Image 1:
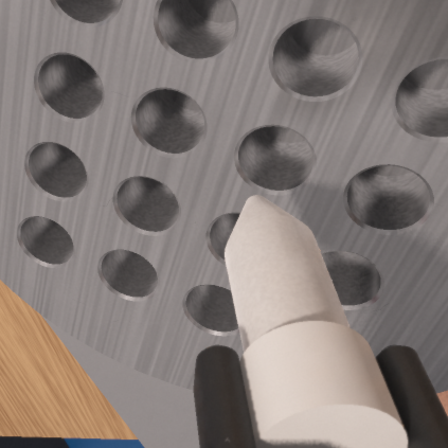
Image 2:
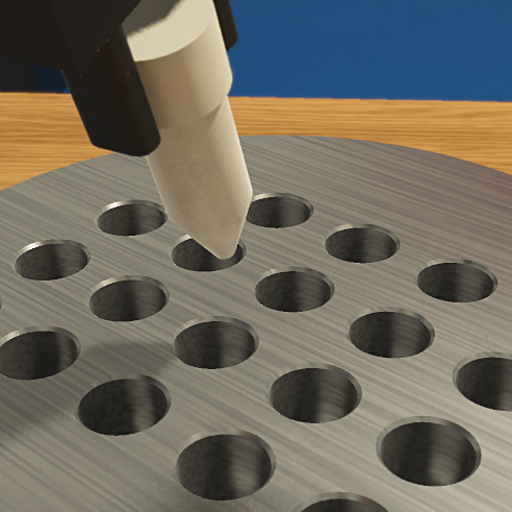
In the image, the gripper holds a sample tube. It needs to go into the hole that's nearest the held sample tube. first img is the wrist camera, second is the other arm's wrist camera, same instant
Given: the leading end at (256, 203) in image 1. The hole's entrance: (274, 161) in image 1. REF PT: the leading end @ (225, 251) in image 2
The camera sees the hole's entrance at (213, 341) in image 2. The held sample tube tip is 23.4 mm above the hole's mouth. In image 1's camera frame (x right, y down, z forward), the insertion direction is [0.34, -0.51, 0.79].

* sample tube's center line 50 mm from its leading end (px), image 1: (315, 405)
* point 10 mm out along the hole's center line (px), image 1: (267, 183)
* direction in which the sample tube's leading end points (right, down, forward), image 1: [0.00, -0.55, 0.84]
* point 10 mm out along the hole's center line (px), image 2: (212, 303)
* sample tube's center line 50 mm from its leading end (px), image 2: (163, 56)
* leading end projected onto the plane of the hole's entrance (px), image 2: (228, 344)
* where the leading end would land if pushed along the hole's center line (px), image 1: (273, 148)
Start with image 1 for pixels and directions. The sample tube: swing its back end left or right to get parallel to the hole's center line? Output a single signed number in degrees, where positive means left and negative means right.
20
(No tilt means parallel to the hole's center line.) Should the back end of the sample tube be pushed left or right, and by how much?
Left, 20°
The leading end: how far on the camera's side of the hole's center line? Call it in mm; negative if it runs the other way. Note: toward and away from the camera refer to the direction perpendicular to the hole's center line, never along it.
3.2
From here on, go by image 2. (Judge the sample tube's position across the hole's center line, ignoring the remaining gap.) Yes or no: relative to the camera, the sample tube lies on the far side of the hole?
No
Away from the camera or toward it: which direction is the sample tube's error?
Toward the camera.
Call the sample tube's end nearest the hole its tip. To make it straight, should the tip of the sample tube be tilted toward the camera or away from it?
The tip should be tilted 17° toward the camera.
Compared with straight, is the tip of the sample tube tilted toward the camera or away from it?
The tip is tilted 17° away from the camera.
